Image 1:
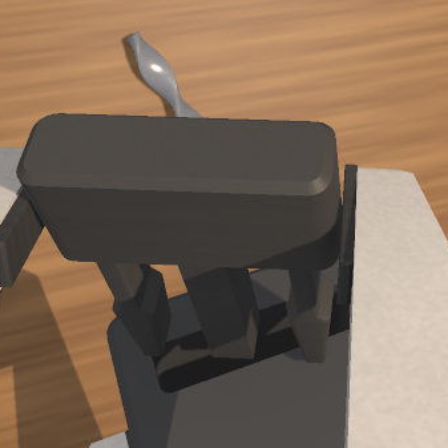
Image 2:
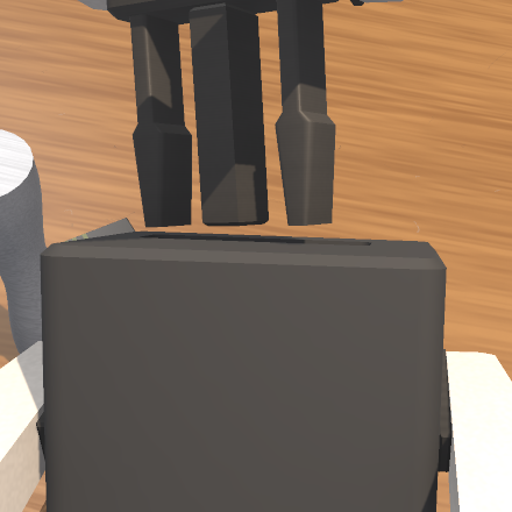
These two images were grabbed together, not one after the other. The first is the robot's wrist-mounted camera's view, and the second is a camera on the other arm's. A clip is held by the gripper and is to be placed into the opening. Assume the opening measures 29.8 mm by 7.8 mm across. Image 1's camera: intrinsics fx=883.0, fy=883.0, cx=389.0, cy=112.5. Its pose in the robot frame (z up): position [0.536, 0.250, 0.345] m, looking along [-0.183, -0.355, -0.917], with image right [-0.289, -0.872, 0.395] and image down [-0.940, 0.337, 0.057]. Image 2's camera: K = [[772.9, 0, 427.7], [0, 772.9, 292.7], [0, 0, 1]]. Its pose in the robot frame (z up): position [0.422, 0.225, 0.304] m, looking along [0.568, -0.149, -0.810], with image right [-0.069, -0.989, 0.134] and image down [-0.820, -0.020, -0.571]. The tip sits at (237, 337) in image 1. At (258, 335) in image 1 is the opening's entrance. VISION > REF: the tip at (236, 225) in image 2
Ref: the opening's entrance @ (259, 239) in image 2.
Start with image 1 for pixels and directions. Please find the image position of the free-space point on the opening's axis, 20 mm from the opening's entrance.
(248, 263)
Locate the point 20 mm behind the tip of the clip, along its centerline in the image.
(214, 266)
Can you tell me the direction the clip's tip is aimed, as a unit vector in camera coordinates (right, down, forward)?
[0.01, 0.64, 0.77]
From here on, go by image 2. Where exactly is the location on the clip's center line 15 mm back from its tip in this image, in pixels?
(229, 109)
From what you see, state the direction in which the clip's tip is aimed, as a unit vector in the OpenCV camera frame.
[0.03, 0.99, 0.13]
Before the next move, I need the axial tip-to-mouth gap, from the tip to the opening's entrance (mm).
1.8 mm
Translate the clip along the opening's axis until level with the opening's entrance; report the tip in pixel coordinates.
(236, 239)
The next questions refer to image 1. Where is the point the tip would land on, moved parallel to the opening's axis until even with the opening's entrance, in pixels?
(238, 343)
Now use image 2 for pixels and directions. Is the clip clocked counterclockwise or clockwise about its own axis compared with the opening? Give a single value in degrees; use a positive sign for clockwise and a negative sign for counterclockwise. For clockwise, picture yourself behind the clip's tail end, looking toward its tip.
26
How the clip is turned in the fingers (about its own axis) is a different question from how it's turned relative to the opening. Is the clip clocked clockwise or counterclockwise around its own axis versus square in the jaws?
Clockwise
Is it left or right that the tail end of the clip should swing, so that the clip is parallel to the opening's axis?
Right
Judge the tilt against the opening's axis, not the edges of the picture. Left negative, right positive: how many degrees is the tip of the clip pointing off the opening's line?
4°
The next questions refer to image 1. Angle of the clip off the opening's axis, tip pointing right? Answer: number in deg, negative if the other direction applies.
4
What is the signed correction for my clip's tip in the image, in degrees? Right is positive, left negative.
-4°
